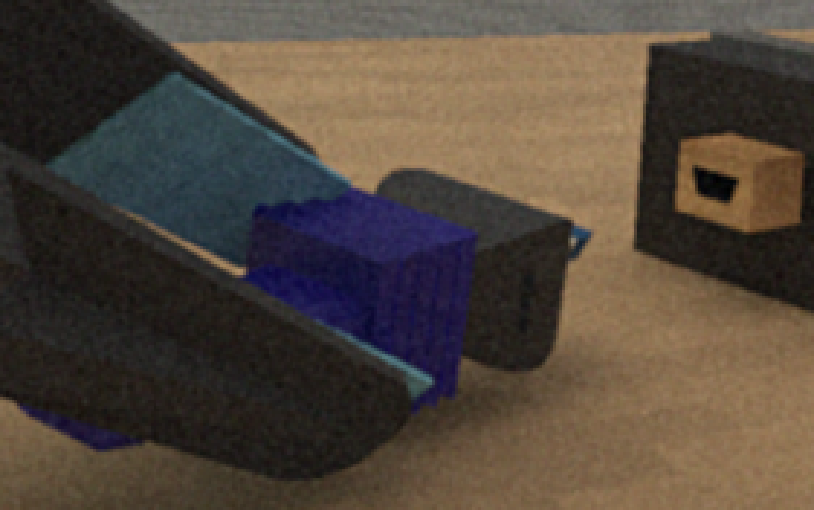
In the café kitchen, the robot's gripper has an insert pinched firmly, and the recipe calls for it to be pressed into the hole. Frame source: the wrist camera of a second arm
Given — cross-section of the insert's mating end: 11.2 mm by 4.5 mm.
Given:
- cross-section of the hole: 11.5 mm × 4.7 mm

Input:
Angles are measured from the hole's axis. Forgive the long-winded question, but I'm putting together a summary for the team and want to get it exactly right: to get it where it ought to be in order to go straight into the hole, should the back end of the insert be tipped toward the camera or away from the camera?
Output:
Away
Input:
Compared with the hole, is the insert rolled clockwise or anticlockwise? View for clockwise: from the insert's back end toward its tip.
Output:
Clockwise
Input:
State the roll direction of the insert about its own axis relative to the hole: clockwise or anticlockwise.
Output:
Clockwise
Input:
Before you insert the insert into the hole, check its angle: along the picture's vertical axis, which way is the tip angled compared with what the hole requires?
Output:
Up
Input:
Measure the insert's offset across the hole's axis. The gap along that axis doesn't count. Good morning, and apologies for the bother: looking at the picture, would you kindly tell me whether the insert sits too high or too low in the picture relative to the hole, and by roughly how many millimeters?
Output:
Too low, by 3.6 mm
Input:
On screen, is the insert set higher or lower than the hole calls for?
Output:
lower
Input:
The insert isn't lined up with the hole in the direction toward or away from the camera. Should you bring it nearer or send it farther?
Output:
Farther
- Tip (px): [569, 234]
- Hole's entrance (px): [714, 185]
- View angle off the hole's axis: 49.9°
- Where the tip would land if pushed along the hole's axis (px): [732, 206]
